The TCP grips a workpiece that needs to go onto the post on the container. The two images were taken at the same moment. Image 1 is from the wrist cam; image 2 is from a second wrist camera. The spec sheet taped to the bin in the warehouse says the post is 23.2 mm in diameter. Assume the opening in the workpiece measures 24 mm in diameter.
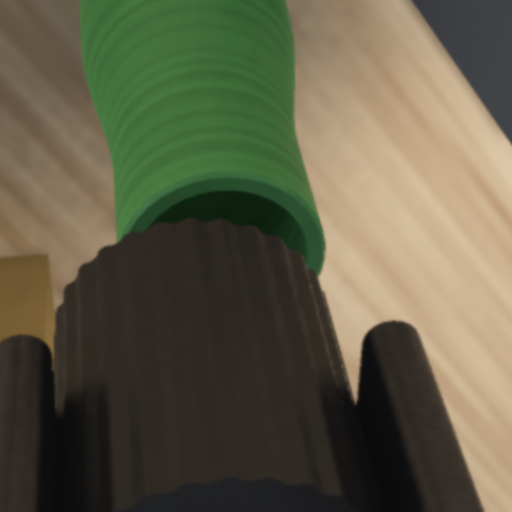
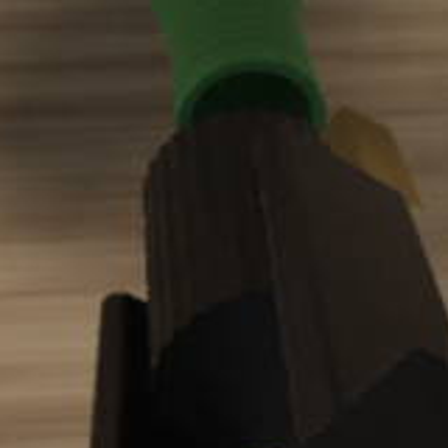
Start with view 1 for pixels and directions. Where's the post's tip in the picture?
x=222, y=259
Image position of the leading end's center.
x=191, y=325
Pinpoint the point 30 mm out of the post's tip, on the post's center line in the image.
x=259, y=486
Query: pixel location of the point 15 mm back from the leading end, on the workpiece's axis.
x=207, y=445
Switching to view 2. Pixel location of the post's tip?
x=251, y=122
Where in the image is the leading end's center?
x=240, y=187
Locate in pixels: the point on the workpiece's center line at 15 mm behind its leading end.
x=256, y=270
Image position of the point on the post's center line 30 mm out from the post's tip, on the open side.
x=281, y=280
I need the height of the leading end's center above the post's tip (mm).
10
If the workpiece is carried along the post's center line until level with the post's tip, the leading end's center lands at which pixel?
x=233, y=140
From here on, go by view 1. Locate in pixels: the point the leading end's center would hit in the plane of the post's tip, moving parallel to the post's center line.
x=183, y=260
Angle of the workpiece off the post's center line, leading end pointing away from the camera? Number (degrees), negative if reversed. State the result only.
-1
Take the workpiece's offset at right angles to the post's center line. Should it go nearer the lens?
No
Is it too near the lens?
Yes
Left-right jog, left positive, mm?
-4 mm
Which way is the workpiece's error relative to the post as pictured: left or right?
Left
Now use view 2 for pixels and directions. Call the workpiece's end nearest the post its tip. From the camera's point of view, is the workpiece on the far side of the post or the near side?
The far side
